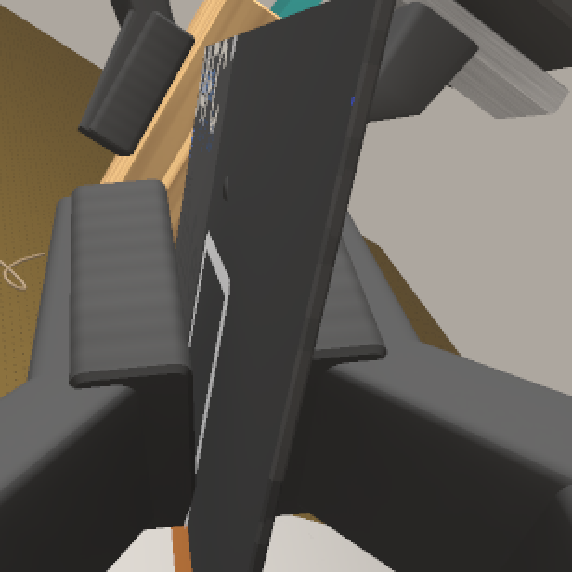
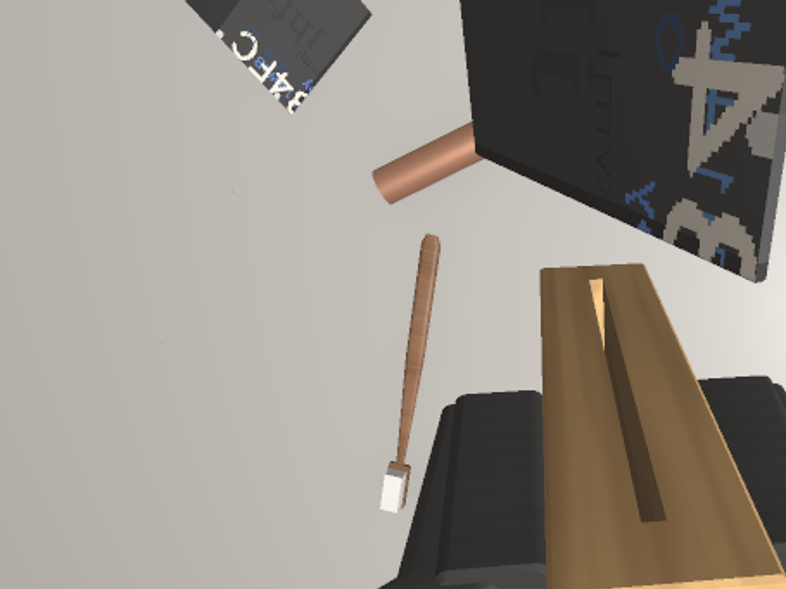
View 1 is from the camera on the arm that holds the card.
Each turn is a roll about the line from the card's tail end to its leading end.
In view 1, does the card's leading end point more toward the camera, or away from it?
away
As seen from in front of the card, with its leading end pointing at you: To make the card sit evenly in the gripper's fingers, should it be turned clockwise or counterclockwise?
clockwise
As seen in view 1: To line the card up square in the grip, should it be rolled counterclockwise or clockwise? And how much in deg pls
counterclockwise, 13 deg
